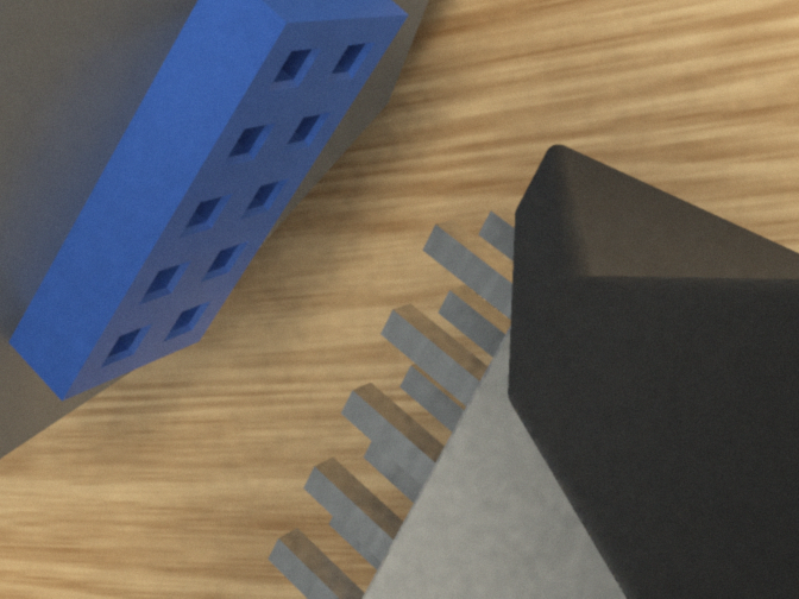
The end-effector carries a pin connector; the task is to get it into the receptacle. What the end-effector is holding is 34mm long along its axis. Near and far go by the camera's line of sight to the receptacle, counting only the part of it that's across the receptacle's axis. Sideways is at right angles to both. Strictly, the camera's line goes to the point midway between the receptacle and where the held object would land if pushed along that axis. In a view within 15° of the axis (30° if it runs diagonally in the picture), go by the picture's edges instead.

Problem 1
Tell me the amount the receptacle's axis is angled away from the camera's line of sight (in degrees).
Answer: 68.0
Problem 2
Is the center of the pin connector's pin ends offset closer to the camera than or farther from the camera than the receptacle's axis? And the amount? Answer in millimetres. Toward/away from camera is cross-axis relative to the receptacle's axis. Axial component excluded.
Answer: 0.2 mm closer
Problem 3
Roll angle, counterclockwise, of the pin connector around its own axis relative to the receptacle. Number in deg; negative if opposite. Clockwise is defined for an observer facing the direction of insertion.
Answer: 0.0
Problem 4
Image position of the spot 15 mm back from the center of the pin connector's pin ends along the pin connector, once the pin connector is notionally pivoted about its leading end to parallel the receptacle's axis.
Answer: [516, 514]
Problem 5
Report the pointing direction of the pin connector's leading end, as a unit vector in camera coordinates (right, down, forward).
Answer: [-0.76, -0.53, 0.38]
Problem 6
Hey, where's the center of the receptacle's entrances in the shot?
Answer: [236, 207]
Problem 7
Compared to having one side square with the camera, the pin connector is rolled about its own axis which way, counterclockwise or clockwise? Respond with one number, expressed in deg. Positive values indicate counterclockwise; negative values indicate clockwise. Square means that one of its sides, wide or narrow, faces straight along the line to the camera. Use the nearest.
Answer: +34.8
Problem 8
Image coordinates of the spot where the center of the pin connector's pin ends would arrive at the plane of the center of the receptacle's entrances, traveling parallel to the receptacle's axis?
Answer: [220, 221]
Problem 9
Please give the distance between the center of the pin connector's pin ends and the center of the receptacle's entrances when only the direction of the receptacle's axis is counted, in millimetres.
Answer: 20.7
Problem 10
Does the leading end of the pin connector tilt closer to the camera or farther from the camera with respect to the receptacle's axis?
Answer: Farther
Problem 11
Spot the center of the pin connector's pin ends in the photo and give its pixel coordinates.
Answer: [385, 384]
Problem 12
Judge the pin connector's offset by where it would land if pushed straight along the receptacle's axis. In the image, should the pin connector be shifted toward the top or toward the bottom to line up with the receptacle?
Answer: Toward the top
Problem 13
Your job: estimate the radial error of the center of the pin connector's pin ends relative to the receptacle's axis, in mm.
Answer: 1.8
